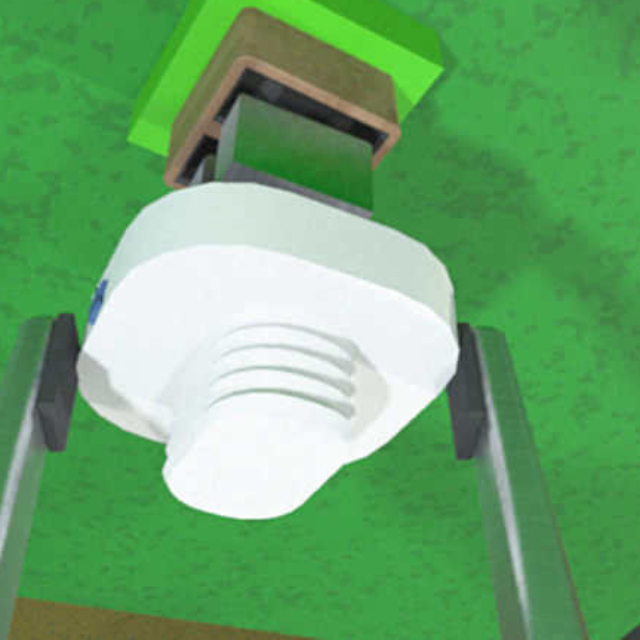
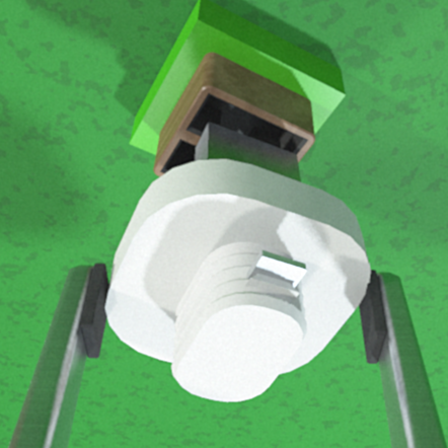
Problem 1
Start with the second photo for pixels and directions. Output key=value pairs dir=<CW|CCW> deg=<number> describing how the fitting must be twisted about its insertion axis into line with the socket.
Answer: dir=CW deg=4
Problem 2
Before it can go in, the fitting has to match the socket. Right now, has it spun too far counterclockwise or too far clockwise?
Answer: counterclockwise
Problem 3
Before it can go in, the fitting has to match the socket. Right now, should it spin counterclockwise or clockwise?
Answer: clockwise
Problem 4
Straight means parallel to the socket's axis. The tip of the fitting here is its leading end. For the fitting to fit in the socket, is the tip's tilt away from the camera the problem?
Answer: Yes
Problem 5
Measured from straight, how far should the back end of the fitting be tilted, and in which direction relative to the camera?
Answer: 4°, away from the camera
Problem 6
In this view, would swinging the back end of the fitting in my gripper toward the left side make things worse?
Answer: No
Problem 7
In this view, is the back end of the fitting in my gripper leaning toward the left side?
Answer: No
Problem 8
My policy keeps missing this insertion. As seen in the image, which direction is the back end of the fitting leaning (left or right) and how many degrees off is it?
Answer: Right, 2 degrees
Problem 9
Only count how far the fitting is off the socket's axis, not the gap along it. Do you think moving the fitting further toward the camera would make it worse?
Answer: No
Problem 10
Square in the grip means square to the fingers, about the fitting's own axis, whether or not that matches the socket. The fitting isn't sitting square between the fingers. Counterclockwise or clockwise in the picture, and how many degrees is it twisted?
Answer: Clockwise, 23°
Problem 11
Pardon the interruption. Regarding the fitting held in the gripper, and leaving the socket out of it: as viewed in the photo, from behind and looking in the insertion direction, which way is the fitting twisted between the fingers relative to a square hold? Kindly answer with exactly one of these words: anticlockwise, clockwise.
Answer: clockwise
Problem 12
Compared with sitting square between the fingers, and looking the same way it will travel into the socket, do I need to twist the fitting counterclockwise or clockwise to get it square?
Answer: counterclockwise
